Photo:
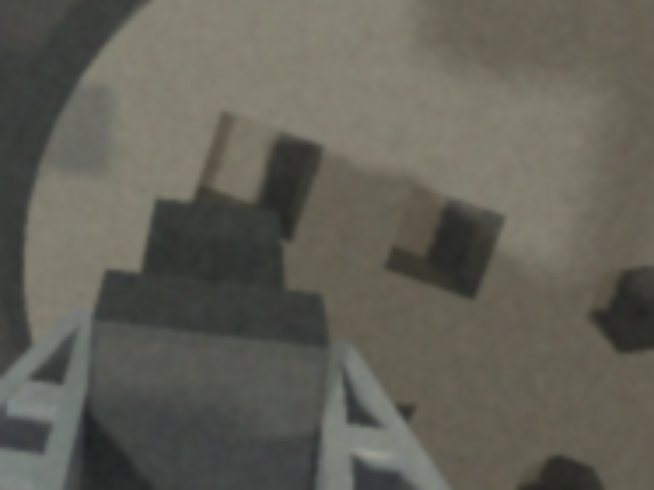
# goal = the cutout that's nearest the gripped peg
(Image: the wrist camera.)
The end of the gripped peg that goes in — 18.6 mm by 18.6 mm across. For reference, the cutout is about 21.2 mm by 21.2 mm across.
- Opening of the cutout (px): x=256, y=177
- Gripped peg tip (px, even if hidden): x=212, y=257
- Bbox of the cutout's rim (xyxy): [190, 111, 324, 242]
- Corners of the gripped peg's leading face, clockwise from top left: x=163, y=201, x=271, y=213, x=261, y=313, x=155, y=300
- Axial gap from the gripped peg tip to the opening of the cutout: 39.4 mm
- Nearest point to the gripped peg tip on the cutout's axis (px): x=257, y=296
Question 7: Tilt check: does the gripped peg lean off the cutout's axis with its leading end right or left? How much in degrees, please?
1° left
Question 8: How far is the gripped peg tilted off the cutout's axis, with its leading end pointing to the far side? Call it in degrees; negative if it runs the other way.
-2
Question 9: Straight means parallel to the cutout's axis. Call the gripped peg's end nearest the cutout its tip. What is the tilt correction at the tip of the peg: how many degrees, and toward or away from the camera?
2° away from the camera
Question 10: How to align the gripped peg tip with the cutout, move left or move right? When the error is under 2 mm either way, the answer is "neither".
Right
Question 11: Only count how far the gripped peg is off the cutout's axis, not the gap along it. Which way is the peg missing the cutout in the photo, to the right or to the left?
It's missing it to the left.
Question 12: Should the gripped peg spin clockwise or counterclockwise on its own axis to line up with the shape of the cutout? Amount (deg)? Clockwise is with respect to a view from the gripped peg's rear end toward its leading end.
13° clockwise
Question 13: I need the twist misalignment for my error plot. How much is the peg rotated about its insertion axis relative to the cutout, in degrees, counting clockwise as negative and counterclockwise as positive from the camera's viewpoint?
13°
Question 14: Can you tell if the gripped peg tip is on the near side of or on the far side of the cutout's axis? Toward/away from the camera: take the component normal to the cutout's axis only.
Near side
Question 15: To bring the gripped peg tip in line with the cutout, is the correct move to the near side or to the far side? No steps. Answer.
Far side
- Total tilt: 2°
